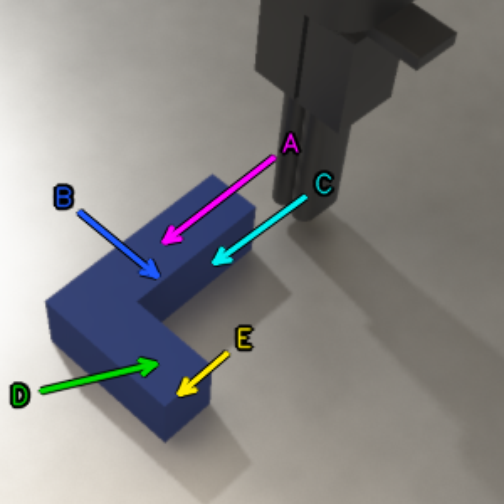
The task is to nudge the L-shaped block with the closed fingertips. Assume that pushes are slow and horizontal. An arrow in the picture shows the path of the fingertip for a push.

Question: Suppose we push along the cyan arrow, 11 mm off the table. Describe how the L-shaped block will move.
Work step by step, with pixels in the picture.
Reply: The push goes from [304, 197] to [215, 262].
In the picture, it goes mostly left.
The center of mass is at [153, 302].
The push's line passes through the center of mass.
Pushing left, through the center of mass, slides it with almost no turn.
Answer: It slides along with almost no turn.
